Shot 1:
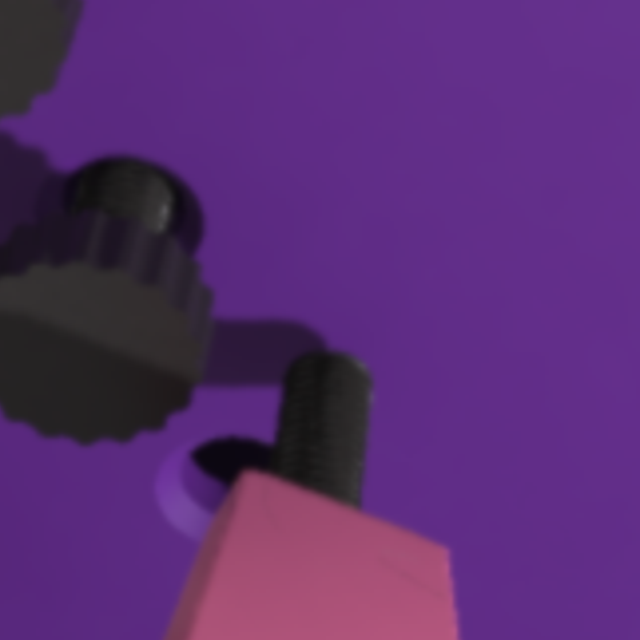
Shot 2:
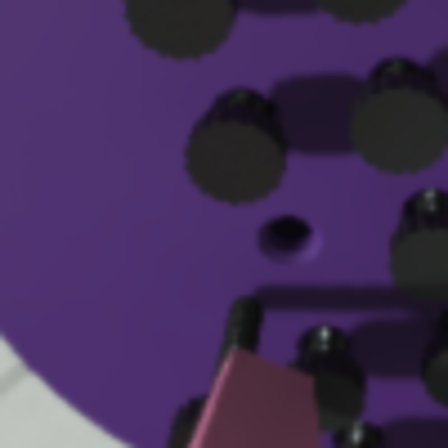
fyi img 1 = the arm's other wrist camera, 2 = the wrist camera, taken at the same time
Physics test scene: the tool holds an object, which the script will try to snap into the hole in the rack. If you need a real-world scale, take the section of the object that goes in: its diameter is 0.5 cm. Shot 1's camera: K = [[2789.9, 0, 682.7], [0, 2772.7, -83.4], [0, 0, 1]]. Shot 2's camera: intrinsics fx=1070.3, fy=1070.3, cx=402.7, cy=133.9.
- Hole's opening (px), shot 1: [235, 492]
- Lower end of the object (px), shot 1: [328, 380]
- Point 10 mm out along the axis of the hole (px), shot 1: [209, 625]
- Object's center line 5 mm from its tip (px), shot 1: [320, 446]
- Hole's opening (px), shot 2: [289, 240]
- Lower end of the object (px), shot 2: [247, 308]
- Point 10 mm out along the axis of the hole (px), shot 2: [282, 288]
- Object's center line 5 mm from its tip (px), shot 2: [242, 332]
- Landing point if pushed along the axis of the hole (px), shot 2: [249, 298]
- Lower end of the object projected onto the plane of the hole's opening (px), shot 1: [332, 354]

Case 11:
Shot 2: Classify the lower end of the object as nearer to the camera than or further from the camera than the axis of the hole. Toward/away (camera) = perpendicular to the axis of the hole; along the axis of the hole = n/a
Further

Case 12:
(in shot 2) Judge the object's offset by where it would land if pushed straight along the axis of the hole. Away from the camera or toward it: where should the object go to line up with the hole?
Toward it

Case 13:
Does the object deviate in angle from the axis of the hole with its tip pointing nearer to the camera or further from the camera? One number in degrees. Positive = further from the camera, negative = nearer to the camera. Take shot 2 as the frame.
+1

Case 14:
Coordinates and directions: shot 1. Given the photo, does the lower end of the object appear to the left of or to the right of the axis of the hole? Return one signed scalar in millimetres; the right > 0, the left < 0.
+4.0
